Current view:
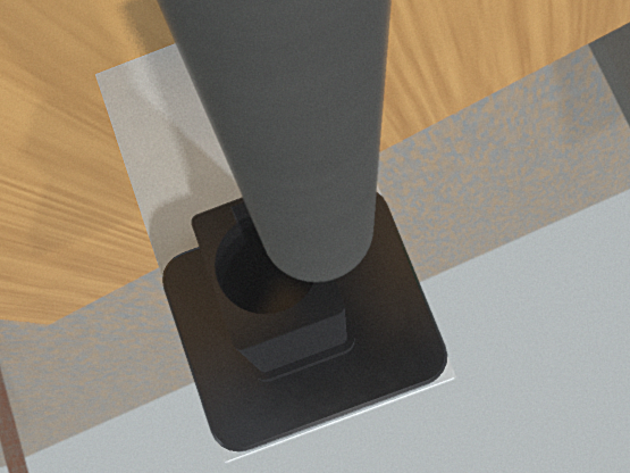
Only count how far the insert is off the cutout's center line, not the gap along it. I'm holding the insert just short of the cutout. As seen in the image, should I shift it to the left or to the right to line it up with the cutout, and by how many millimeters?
To the left, 12.0 mm
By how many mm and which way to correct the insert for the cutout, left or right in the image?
12.0 mm left
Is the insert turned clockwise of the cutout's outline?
Yes.
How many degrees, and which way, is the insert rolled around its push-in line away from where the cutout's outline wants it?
11.0° clockwise.
